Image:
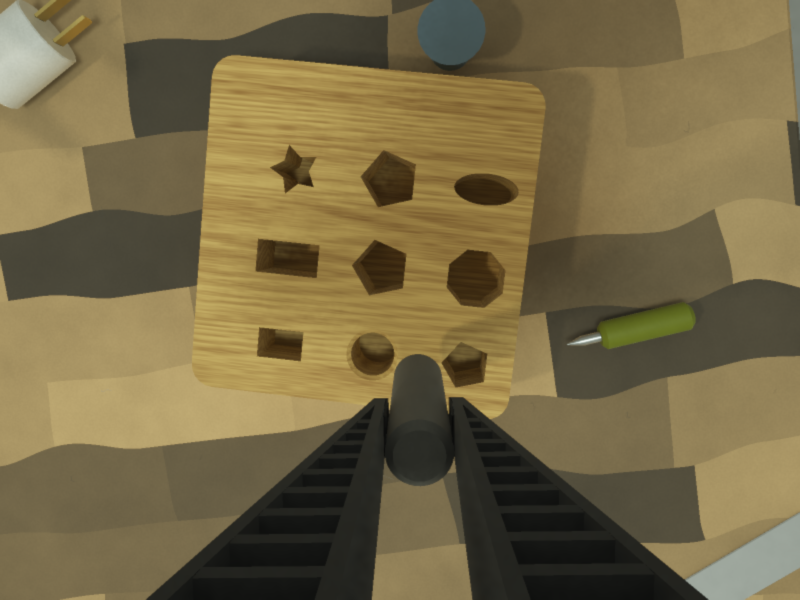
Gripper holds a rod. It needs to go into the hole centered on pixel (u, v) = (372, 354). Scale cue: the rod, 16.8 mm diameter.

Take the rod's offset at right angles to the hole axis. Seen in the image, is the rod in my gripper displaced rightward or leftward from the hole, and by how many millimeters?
Rightward, 18.6 mm
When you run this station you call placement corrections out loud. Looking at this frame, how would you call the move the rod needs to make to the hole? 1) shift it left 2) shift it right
1
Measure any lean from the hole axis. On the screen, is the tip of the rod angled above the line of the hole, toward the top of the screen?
Yes
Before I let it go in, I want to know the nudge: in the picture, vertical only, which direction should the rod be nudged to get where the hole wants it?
Up
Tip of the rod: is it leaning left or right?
Left.
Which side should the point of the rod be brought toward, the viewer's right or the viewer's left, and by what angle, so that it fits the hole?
The viewer's right, 2°
